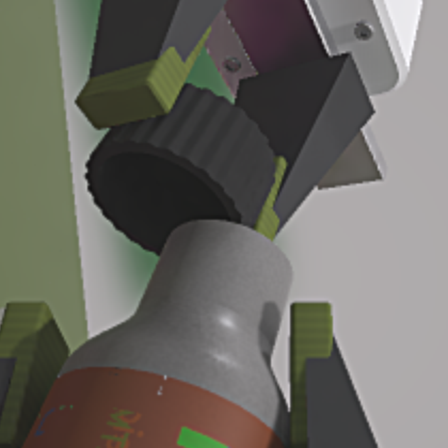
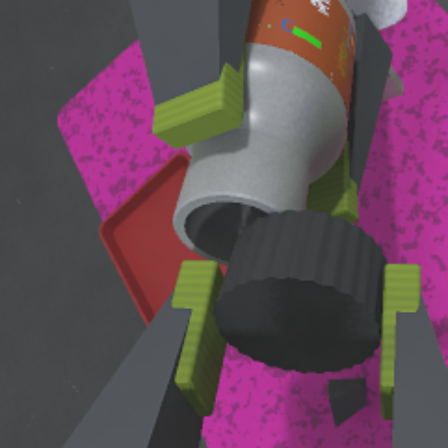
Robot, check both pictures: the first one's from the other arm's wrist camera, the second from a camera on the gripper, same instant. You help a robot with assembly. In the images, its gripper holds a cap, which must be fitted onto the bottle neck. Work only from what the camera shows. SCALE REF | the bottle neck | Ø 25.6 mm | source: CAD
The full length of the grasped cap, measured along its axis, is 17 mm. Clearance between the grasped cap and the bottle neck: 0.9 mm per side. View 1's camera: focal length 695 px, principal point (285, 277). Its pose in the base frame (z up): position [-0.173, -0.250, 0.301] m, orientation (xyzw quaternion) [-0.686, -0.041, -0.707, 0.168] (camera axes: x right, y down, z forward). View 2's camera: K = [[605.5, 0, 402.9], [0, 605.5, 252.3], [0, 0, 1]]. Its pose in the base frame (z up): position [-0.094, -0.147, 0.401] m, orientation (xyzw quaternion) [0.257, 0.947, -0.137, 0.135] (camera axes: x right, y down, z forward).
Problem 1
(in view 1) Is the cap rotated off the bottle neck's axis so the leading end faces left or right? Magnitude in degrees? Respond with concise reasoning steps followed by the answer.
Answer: Leading end at (164, 208)
10 mm back along its center line: (186, 173)
If it were straight, that would be at (181, 172)
The difference has a component of 5.4 px right
At about 5.21 px/mm, that's 5.4 / 5.21 = 1.0 mm
Its rear end leans asin(1.0 / 10) = 6° that way, so its leading end points left
So: 6° left
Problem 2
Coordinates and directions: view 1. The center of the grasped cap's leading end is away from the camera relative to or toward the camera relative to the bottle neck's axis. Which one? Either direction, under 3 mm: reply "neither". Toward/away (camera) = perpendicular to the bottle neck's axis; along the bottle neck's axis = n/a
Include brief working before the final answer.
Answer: View 1: leading end at (164, 208), bottle neck at (230, 262)
View 2: leading end at (311, 264), bottle neck at (237, 235)
Let g be the gap along the axis, d the offset away from view 1's camera, and s the offset to the right in view 1
s ≈ -15.4 mm
In view 1 it looks 5.3 mm out along the axis: 0.82 g - 0.58 d - 0.04 s = 5.3
In view 2 it looks 2.8 mm out along the axis: 0.81 g + 0.52 d - 0.26 s = 2.8
Solving: g = 1.9 mm, d = -5.3 mm
So: Toward
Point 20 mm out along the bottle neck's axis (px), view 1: (256, 190)
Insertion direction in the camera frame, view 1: [-0.23, 0.78, -0.58]
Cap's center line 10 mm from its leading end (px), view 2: (303, 302)
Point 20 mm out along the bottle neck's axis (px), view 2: (218, 320)
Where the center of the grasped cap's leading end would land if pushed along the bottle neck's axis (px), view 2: (312, 257)
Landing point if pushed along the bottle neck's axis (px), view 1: (160, 216)
